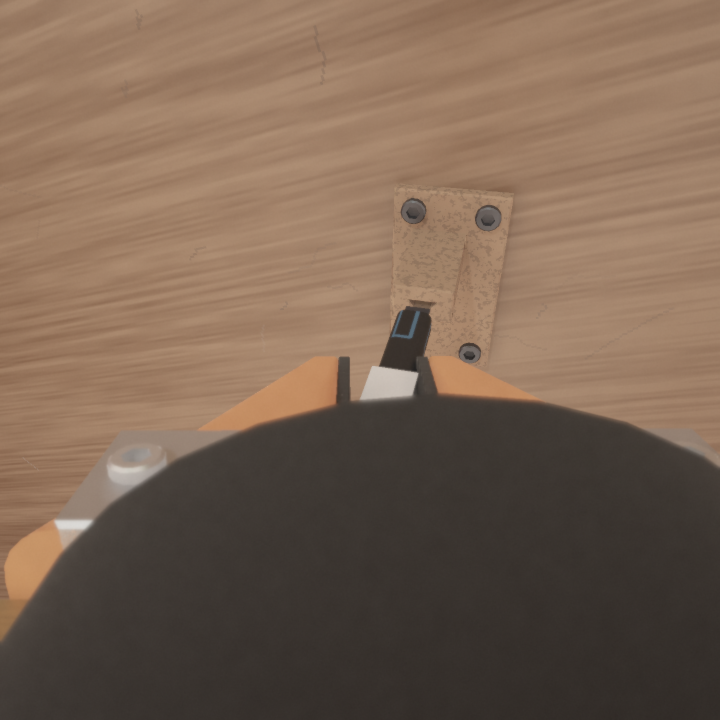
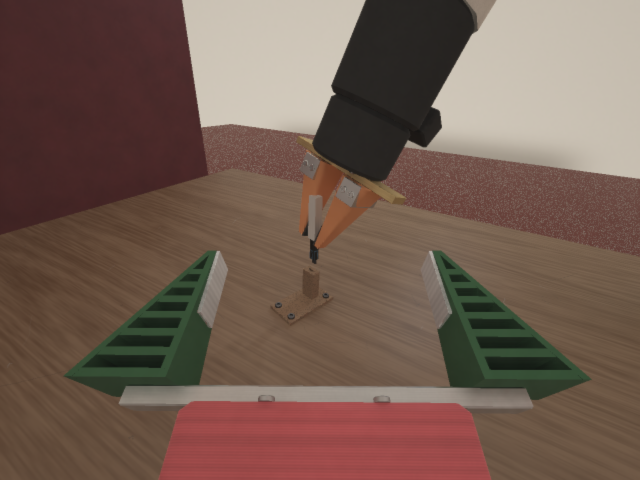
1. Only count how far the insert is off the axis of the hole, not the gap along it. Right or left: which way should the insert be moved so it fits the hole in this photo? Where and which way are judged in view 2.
left
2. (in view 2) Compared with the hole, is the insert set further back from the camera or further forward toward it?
Further back
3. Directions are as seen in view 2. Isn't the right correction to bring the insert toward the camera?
Yes
